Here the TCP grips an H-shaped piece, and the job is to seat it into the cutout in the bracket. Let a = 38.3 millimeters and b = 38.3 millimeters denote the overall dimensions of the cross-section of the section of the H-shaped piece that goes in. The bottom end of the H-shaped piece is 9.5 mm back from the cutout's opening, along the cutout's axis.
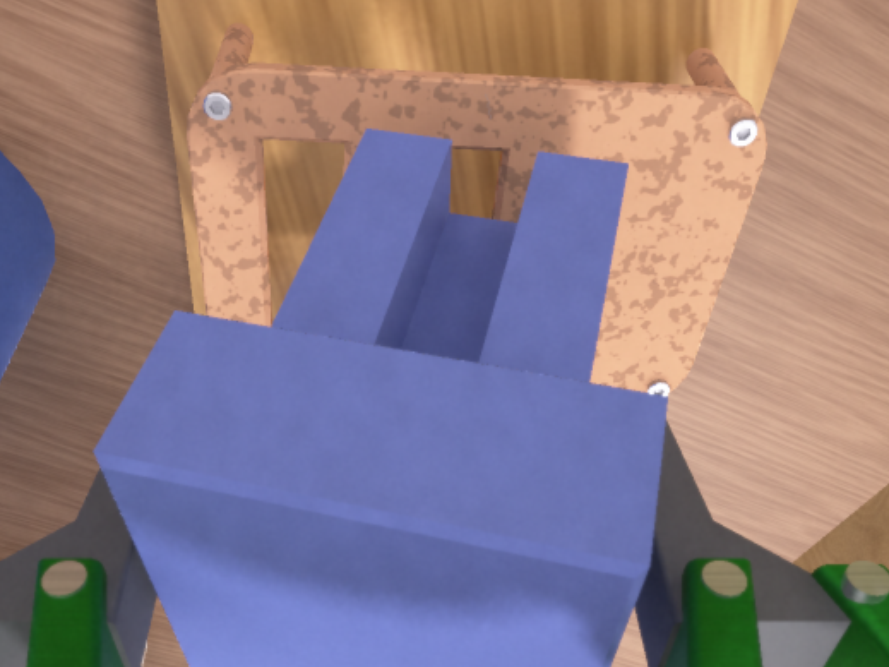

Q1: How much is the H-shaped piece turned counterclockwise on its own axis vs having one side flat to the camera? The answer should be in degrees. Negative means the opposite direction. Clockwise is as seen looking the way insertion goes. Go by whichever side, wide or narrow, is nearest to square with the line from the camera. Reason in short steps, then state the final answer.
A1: Across its leading end, its midline runs from [378, 230] to [601, 264]
Square to the camera, that would run from [379, 215] to [596, 279]
So it's rolled about 10° counterclockwise
Final answer: 10
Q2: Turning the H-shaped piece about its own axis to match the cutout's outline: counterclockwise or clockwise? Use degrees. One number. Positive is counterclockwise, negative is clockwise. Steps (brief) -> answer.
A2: Across its leading end, its midline runs from [378, 230] to [601, 264]
Matched to the cutout, that would run from [378, 225] to [600, 269]
So it's rolled about 3° counterclockwise
Final answer: -3
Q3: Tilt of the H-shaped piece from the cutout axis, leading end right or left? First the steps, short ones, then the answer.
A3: Leading end at [487, 247]
50 mm back along its center line: [412, 493]
If it were straight, that would be at [517, 466]
The difference has a component of 105.0 px left
At about 7.98 px/mm, that's 105.0 / 7.98 = 13.2 mm
Its rear end leans asin(13.2 / 50) = 15° that way, so its leading end points right
Final answer: Right
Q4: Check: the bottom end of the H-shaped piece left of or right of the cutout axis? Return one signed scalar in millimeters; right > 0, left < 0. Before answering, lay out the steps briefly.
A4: Leading end at [487, 247], cutout at [377, 253]
Gap along the axis ≈ 9.5 mm
Pushed straight in, it lands at [483, 216]
Its miss has a component of 107.4 px right
Scale that way ≈ 5.87 px/mm
Offset = 107.4 / 5.87 = 18.3 mm
Final answer: 18.3
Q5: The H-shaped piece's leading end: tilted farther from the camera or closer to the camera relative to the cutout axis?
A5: Closer
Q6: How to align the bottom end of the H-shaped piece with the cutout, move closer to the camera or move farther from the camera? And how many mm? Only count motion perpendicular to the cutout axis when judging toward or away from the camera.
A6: Farther, 5.7 mm
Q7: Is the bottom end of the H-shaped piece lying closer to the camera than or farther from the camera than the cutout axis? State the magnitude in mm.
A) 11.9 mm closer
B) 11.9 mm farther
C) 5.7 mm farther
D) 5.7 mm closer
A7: D
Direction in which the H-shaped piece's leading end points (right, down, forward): [0.25, -0.77, 0.58]
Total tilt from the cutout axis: 17 deg
